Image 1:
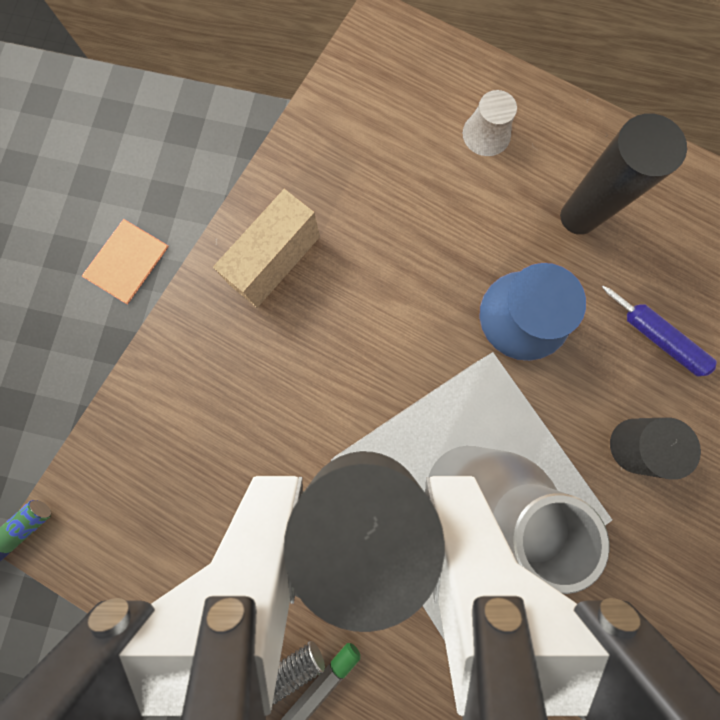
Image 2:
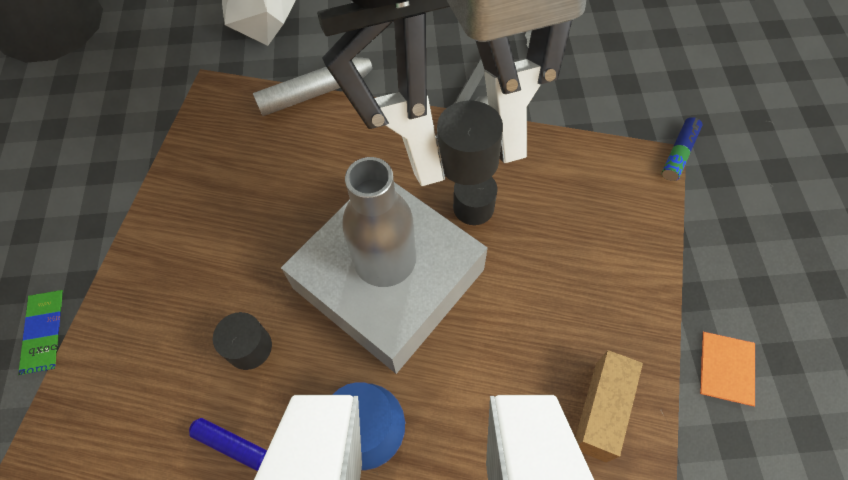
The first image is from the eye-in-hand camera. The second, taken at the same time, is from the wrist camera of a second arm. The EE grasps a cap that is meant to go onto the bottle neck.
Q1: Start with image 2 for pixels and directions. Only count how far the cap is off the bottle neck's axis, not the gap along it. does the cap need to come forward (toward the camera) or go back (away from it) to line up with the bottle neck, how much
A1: forward, 3.9 mm
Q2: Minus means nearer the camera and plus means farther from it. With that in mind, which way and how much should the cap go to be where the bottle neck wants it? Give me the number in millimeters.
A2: -3.9 mm
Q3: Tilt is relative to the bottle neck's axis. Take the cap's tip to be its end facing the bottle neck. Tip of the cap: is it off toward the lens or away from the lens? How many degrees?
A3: Toward the lens, 2.3°
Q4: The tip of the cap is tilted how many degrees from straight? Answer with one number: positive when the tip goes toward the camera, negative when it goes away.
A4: +2.3°
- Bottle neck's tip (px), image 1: [562, 543]
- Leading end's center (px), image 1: [364, 512]
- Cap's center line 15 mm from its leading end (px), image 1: [364, 534]
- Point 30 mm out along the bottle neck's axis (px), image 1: [663, 601]
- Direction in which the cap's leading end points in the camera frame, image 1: [0.00, 0.11, 0.99]
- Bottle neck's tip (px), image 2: [368, 176]
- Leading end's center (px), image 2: [468, 160]
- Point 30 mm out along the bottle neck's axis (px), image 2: [360, 130]
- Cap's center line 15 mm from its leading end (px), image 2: [469, 136]
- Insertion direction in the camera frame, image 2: [0.02, 0.45, 0.89]
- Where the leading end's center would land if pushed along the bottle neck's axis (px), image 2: [468, 162]
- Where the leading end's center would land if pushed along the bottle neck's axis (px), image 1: [364, 511]
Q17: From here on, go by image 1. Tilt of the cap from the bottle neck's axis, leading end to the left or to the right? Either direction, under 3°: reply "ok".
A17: ok
